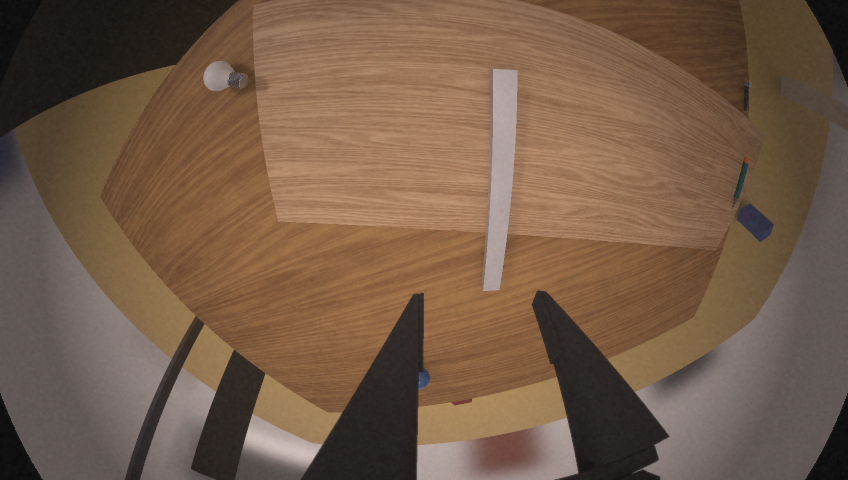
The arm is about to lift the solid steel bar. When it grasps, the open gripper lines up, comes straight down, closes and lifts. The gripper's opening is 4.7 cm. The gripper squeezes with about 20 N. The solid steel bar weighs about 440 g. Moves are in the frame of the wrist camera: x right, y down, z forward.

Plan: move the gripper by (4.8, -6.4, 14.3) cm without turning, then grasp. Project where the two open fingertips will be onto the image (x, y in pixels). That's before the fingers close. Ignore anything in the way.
(475, 197) and (523, 198)

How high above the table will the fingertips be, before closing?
0.6 cm

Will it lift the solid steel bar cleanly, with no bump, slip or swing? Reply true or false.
true
